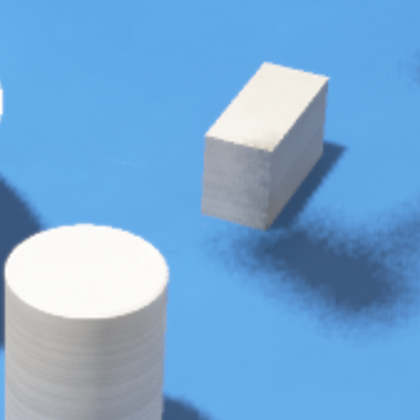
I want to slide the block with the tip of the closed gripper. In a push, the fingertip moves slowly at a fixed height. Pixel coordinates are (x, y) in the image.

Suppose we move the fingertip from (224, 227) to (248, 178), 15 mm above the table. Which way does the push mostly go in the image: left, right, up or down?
up

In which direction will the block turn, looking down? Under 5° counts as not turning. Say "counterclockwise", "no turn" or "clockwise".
no turn
